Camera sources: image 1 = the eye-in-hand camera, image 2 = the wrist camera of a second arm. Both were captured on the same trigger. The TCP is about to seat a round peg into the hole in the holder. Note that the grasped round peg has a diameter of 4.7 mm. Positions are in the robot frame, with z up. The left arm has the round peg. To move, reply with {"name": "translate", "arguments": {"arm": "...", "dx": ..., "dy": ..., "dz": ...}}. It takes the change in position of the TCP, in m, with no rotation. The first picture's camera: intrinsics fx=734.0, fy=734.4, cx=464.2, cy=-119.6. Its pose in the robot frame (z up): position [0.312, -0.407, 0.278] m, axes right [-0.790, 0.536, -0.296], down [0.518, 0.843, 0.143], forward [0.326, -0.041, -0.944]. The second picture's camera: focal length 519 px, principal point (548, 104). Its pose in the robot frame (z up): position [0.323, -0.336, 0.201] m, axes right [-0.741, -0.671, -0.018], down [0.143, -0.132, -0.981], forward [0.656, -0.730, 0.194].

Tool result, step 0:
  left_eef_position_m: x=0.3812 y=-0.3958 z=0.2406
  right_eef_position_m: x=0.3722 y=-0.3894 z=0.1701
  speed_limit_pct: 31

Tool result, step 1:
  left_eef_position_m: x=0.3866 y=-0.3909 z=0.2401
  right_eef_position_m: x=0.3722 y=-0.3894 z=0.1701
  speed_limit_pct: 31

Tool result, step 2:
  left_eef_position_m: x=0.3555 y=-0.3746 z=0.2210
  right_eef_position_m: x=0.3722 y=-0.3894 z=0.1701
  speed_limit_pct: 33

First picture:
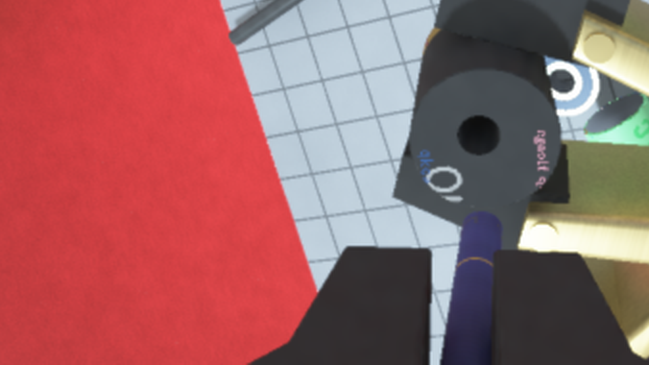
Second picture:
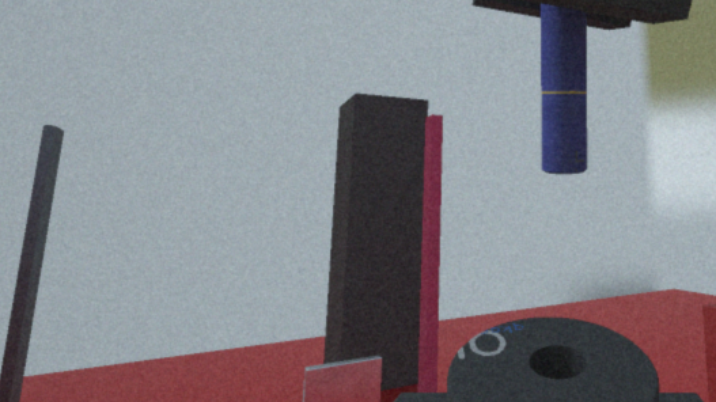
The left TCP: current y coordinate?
-0.3746
